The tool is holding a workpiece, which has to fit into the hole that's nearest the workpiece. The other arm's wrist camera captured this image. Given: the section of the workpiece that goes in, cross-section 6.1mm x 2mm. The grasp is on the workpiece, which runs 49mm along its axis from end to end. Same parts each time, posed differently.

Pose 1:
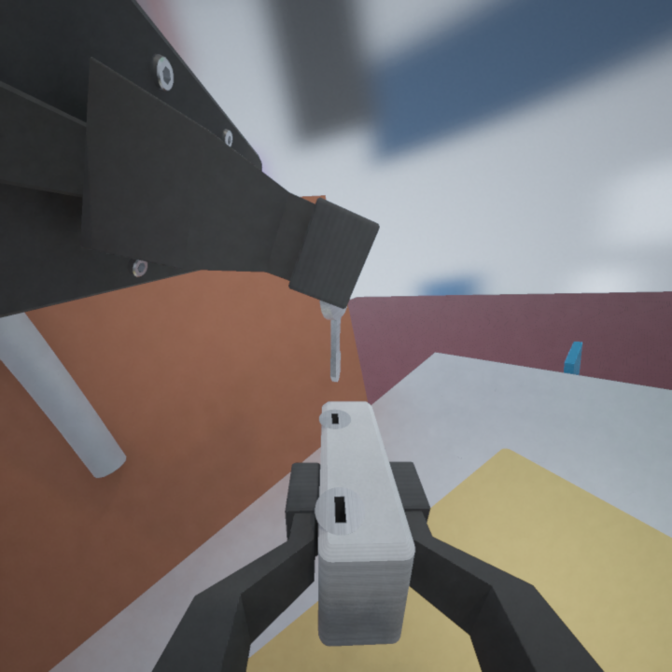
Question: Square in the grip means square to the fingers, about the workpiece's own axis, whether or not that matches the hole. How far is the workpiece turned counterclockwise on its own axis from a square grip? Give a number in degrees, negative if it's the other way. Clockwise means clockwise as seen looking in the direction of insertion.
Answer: -19
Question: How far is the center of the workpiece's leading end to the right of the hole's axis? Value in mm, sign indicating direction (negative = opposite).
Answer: -0.2
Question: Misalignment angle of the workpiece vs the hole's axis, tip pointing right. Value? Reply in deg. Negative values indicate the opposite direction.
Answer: 0
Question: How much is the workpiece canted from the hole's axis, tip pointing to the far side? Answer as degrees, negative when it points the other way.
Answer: 2

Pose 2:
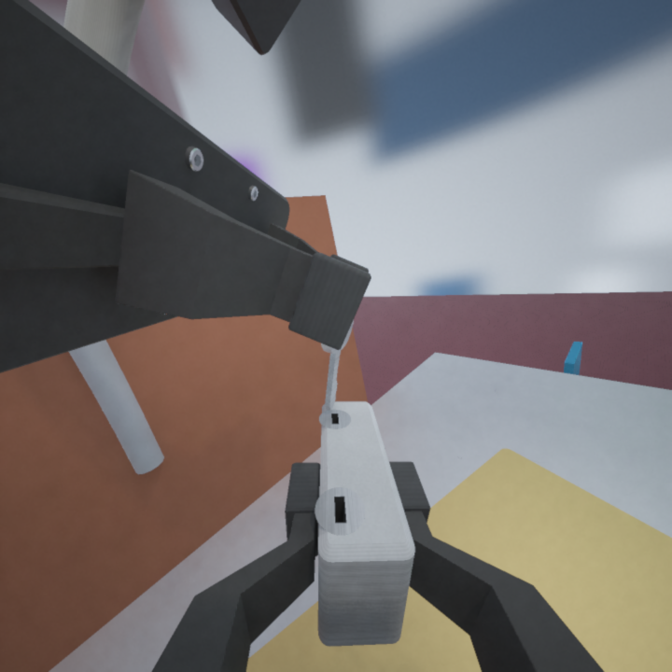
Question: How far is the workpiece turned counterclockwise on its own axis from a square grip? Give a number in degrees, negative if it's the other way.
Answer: -15
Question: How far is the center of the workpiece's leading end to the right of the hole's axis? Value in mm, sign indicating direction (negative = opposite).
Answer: -2.2
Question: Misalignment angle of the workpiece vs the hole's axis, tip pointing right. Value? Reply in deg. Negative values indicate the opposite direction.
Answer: -5
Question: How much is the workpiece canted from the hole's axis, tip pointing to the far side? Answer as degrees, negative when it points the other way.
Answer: 0

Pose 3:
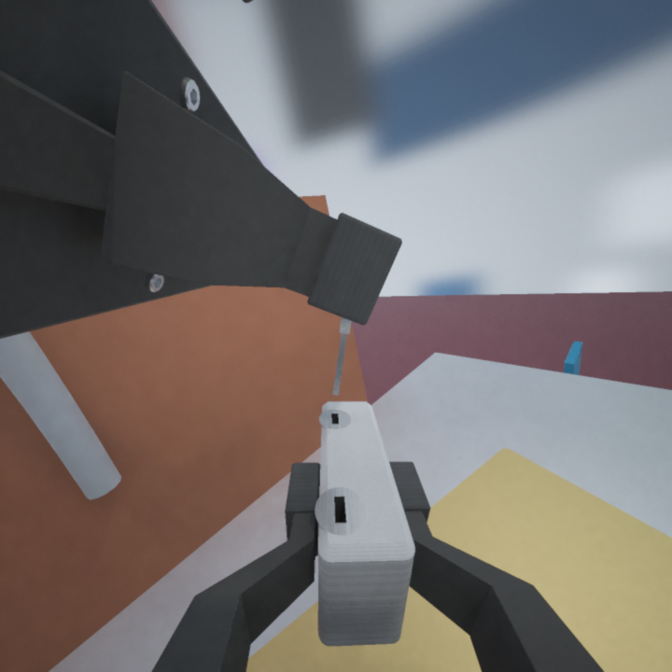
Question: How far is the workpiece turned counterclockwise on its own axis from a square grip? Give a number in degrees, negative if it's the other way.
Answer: -7
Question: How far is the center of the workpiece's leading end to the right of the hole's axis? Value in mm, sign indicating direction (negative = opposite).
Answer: 0.0
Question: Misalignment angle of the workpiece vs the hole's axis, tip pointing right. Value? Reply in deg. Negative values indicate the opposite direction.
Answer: -6
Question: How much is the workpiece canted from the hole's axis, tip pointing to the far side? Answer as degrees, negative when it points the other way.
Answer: 1

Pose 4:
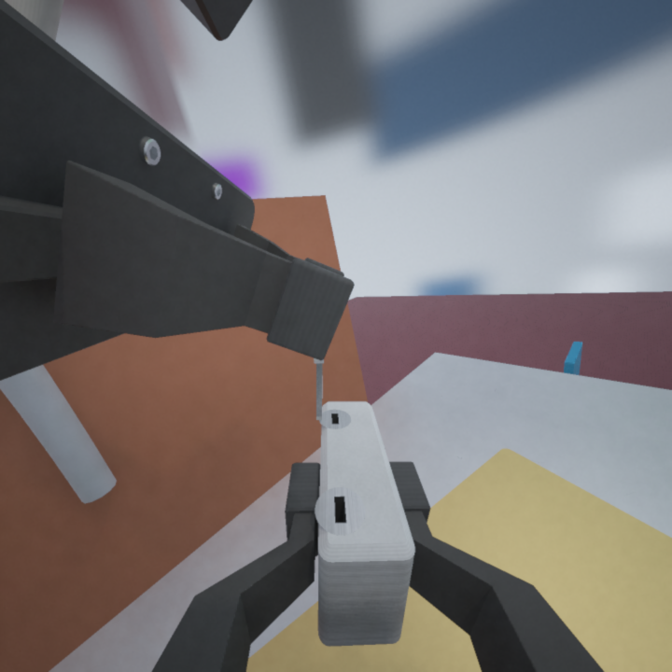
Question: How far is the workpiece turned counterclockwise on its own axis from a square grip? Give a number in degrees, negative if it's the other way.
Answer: 0
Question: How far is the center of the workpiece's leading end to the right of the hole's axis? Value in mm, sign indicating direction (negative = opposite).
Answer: -5.9
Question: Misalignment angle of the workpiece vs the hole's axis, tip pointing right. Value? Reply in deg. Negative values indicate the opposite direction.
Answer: 0
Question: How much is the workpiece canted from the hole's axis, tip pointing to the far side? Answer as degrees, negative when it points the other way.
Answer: 0
